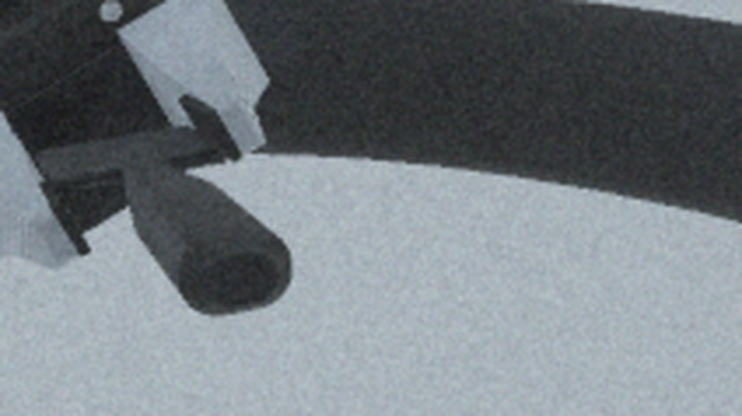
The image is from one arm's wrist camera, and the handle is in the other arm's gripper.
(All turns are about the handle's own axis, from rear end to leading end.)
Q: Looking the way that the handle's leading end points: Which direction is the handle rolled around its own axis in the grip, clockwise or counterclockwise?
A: Counterclockwise
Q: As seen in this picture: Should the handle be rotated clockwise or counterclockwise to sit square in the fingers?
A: Counterclockwise
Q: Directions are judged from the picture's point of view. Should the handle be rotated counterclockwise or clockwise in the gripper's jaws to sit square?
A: Counterclockwise
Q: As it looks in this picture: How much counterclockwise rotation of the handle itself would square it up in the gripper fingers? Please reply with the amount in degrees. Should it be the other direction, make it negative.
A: +21.9
